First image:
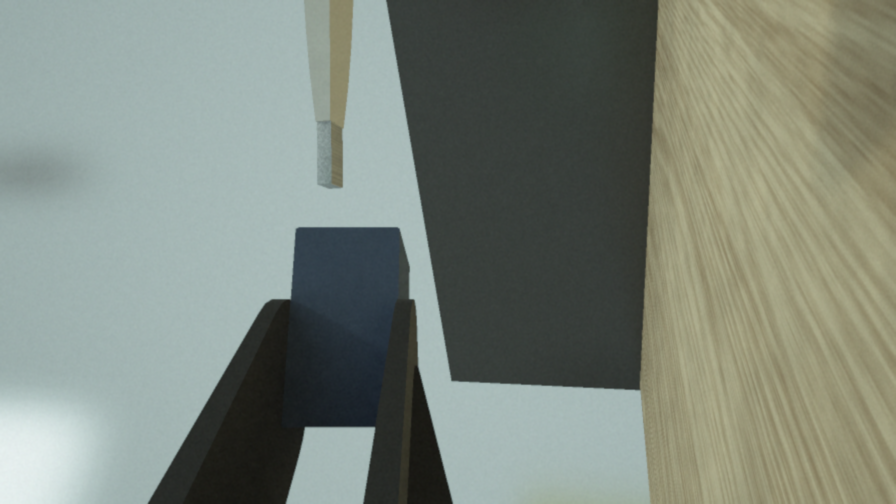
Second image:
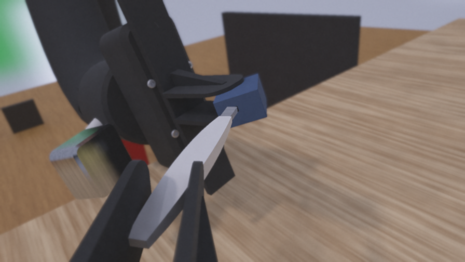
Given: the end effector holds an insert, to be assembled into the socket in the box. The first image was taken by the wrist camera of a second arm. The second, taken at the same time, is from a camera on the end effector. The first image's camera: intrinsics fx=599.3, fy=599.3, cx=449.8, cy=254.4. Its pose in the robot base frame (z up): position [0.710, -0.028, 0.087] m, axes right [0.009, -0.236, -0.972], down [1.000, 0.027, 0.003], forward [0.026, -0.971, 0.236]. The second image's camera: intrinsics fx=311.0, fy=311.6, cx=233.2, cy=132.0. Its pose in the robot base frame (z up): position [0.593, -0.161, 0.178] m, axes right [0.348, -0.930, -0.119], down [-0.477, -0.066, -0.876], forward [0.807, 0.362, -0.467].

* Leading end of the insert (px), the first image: (330, 186)
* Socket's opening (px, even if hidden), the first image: (349, 242)
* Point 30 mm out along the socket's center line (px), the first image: (357, 63)
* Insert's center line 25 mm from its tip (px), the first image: (329, 28)
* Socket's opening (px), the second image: (233, 110)
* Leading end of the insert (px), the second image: (232, 109)
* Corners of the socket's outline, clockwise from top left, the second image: (227, 108), (237, 105), (239, 111), (229, 114)
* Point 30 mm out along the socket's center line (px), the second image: (226, 139)
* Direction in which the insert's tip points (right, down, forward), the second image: [0.28, -0.46, 0.85]
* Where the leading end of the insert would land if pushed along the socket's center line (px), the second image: (234, 101)
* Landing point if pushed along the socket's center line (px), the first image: (326, 245)
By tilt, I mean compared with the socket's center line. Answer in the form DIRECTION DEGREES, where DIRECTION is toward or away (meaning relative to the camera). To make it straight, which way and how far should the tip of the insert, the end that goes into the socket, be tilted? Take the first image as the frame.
toward 12
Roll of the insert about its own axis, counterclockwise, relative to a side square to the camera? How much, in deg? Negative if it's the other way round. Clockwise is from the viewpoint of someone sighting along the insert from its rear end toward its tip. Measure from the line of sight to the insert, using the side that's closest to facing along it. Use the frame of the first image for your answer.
-25
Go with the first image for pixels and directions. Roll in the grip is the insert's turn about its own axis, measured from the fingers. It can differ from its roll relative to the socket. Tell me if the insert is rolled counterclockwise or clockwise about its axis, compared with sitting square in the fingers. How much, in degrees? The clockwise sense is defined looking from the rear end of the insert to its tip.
Counterclockwise, 9°
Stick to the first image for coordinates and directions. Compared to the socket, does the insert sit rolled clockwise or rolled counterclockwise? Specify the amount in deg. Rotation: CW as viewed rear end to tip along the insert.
Clockwise, 14°
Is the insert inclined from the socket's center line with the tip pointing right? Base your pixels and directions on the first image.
Yes
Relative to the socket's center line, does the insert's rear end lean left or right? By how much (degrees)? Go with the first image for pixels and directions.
Left, 3°
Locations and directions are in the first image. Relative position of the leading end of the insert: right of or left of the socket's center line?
Left
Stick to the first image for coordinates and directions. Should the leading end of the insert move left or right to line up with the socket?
Right
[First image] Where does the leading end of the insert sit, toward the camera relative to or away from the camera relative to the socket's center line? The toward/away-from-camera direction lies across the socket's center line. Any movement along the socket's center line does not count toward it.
Away
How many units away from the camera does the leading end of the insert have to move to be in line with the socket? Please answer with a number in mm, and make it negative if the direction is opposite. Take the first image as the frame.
-2
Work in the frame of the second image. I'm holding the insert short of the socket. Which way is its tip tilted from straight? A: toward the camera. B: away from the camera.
A
